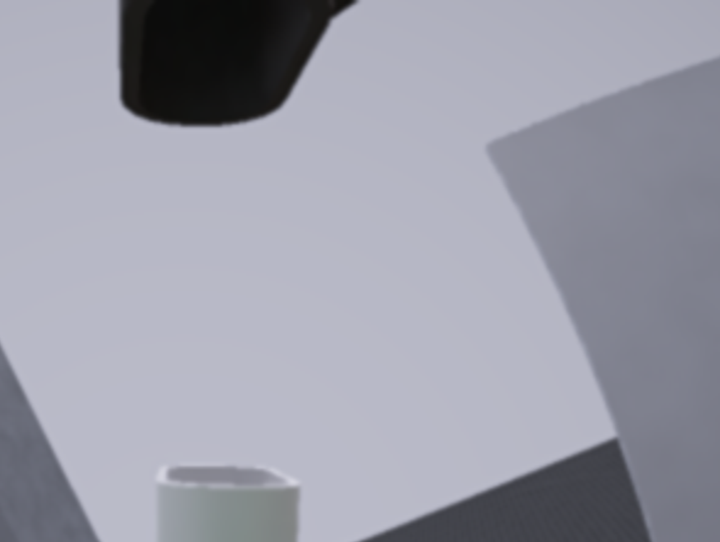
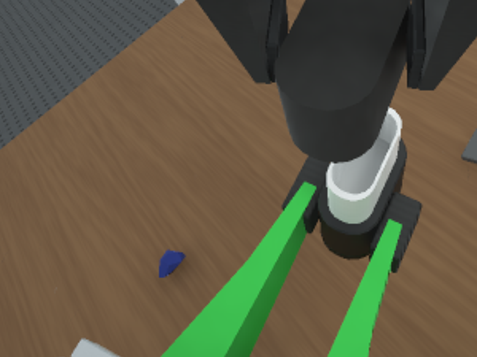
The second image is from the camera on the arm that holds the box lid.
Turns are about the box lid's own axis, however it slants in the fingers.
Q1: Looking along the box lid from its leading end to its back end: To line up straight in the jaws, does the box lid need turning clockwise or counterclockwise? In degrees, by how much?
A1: Clockwise, 18.2°
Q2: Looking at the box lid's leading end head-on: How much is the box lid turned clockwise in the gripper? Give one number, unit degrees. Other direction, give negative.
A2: -18.2
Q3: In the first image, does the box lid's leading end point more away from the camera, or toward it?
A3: Toward
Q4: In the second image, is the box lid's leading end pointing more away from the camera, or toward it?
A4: Away
